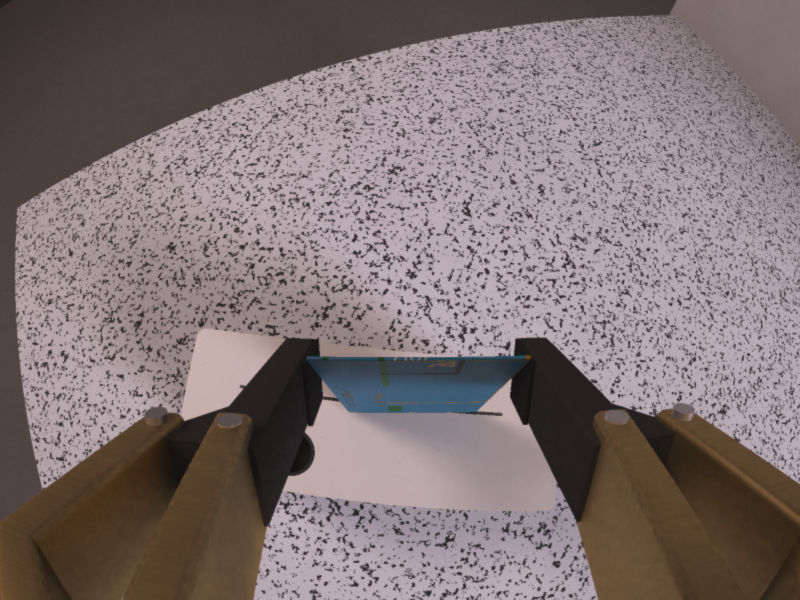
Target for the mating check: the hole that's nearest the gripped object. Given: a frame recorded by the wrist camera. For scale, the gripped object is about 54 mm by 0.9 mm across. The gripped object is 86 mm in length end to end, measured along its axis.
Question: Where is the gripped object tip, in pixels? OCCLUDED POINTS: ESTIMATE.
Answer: [412, 412]
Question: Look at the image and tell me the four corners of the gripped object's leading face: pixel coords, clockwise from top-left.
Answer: [352, 410], [472, 410], [472, 412], [352, 412]
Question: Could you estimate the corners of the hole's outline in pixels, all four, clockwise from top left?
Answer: [379, 402], [500, 412], [500, 416], [379, 406]
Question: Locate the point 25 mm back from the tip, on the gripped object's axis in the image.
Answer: [414, 402]
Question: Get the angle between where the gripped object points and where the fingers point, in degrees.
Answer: 38
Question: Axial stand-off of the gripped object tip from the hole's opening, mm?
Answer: Hard to tell when looking along the axis: probably 0 to 16 mm. A look from the side would help.
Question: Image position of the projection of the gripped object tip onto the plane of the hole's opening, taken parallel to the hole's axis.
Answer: [412, 412]
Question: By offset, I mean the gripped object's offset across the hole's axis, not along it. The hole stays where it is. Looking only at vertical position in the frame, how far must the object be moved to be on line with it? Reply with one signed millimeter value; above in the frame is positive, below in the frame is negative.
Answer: +1 mm
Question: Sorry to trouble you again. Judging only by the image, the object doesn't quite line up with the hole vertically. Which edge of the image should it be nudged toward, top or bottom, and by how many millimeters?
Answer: Top, 1 mm
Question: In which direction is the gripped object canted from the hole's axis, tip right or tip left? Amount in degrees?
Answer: 2° right
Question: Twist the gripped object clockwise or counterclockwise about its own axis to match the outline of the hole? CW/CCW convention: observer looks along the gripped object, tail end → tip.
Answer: clockwise
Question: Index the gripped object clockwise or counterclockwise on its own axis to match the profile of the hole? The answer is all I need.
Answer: clockwise
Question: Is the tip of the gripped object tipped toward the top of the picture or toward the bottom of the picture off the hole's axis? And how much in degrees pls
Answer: 1° down
